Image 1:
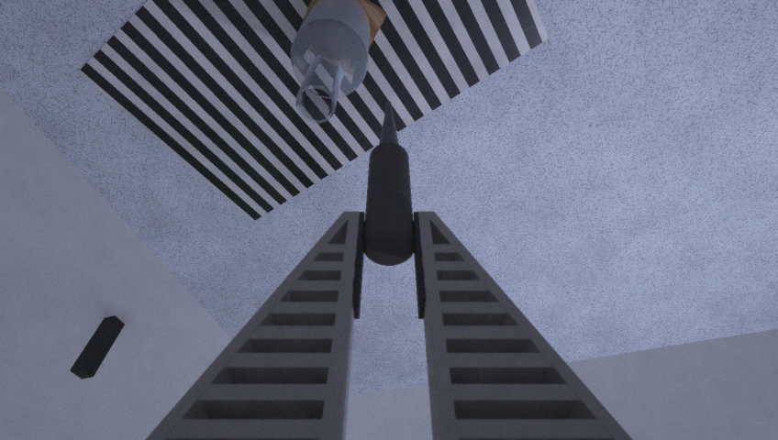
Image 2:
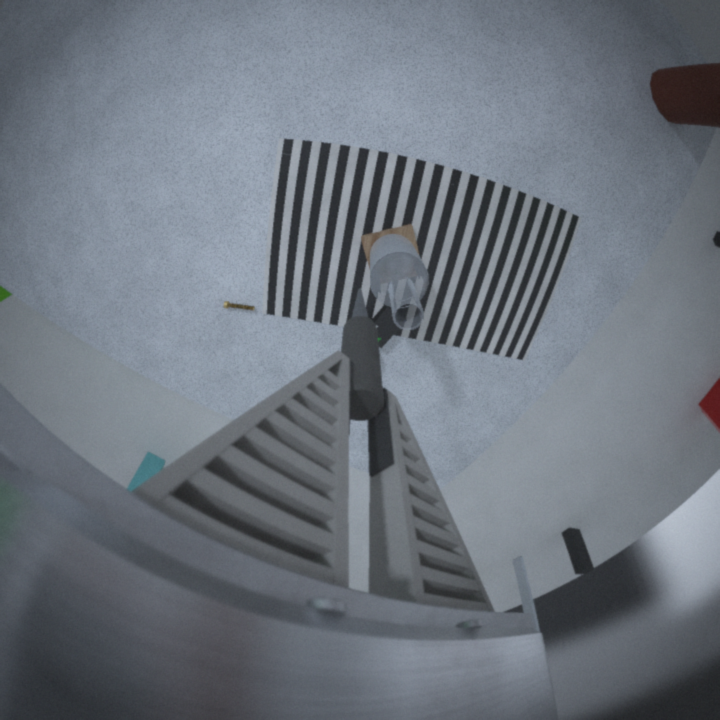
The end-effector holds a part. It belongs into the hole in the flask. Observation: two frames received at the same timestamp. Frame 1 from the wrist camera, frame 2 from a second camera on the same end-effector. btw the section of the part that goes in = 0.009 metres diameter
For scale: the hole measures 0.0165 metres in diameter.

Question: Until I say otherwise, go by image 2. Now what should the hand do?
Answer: Shift the part 2.6 cm to the right and 2.5 cm further from the camera. Then guide it straight in.
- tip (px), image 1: (388, 103)
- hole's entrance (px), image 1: (315, 104)
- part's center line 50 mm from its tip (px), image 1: (388, 161)
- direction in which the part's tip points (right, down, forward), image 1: [0.00, -0.65, 0.76]
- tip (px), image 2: (360, 290)
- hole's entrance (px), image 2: (408, 316)
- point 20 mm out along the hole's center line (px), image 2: (412, 331)
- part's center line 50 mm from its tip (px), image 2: (360, 332)
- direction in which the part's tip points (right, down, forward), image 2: [0.00, -0.54, 0.84]
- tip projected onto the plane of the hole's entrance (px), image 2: (360, 283)
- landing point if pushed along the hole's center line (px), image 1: (388, 93)
